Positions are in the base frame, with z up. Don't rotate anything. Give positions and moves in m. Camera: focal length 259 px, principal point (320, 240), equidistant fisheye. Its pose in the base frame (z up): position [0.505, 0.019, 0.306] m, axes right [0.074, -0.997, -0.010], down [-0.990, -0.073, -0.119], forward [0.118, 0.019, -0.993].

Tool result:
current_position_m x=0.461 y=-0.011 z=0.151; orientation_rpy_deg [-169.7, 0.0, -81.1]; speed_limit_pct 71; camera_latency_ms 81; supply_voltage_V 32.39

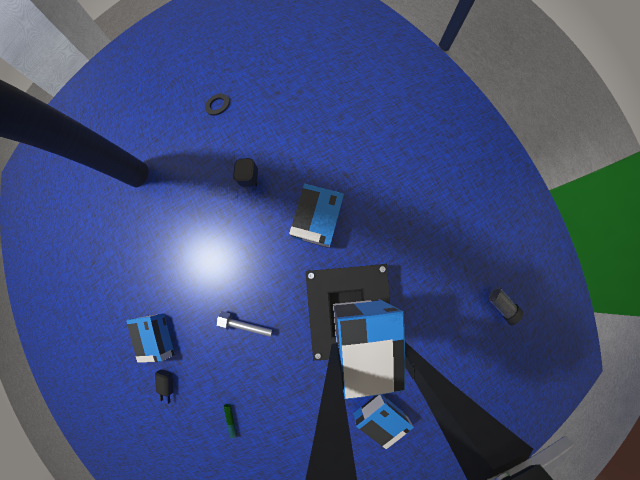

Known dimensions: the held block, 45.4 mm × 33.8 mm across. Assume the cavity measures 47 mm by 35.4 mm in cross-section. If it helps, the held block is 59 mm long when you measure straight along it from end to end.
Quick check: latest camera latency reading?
81 ms
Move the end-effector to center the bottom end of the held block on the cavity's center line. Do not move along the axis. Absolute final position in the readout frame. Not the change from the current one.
x=0.461 y=-0.011 z=0.151
